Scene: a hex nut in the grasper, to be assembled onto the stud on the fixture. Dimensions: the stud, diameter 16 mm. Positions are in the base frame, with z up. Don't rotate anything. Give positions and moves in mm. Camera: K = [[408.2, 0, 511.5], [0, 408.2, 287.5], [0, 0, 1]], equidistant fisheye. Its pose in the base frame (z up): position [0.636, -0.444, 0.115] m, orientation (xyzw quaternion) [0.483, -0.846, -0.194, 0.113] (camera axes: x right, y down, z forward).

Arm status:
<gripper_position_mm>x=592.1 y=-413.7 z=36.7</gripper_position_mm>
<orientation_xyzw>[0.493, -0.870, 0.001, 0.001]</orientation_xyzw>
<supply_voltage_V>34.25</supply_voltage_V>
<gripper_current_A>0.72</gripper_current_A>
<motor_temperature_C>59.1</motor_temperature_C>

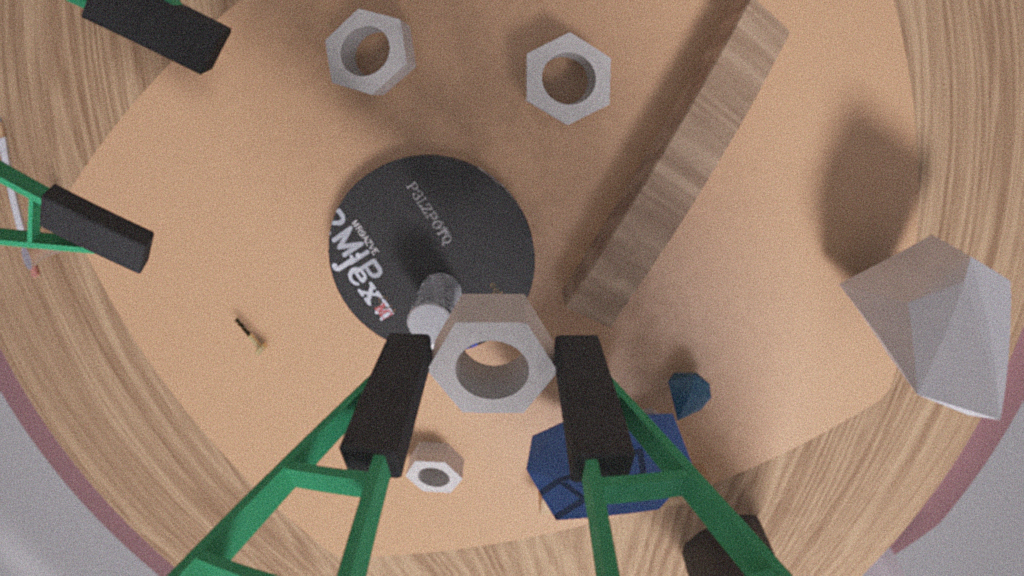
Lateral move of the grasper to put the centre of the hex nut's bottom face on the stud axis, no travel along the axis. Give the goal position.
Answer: x=593.6 y=-389.4 z=36.7

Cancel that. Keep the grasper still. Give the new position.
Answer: x=592.1 y=-413.7 z=36.7
